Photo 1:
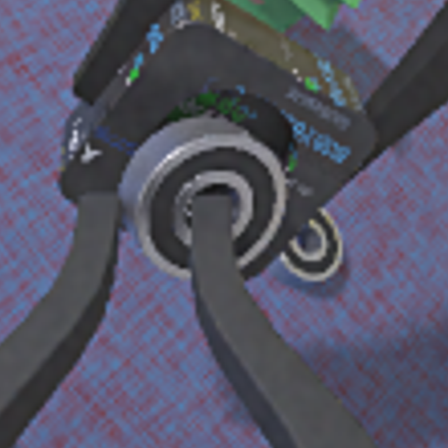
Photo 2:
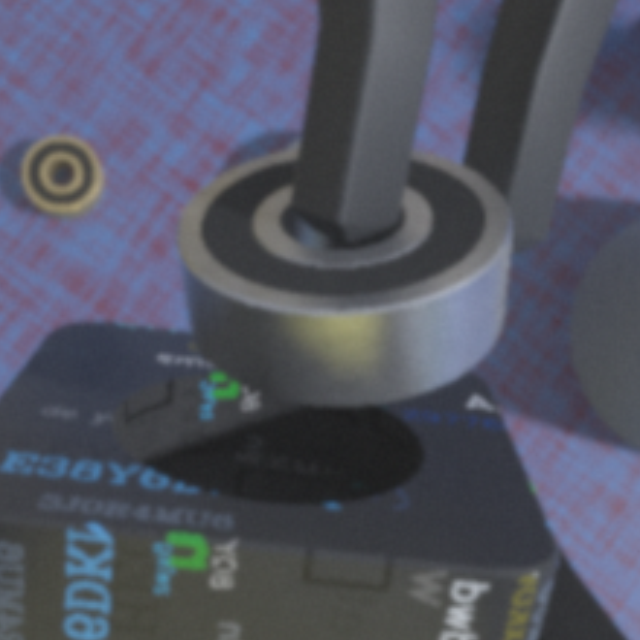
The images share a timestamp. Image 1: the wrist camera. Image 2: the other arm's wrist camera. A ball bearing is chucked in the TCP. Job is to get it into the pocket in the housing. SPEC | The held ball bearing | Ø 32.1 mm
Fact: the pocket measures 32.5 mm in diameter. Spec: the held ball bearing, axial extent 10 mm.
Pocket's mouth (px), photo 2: [270, 430]

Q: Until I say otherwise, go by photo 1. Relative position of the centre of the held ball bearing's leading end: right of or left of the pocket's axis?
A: Left

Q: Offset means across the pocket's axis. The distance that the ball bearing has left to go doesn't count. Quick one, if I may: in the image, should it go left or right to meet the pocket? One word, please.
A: right
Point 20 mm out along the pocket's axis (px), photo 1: [232, 209]
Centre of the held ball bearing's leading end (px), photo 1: [193, 189]
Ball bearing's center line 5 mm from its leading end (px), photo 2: [344, 264]

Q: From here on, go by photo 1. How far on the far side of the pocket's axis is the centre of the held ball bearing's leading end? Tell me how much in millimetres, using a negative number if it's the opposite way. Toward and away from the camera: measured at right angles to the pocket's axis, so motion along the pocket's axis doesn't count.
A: -1.3
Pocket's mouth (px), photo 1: [223, 154]
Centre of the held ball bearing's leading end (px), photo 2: [345, 306]
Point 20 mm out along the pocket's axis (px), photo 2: [293, 240]
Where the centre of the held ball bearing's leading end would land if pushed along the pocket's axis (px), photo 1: [189, 154]

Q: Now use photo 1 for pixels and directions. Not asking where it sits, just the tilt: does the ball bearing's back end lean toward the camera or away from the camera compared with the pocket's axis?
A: Toward

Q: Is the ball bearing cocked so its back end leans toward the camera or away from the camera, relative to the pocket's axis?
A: Toward

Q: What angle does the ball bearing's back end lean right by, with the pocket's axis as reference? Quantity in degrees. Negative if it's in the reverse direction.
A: 19
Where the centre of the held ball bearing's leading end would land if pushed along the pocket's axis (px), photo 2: [328, 423]

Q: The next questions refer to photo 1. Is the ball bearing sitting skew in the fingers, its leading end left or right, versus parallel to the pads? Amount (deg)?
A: Can't tell exactly from this view: somewhere between 58° left and 18° right. I'd look again from closer, or from another side.
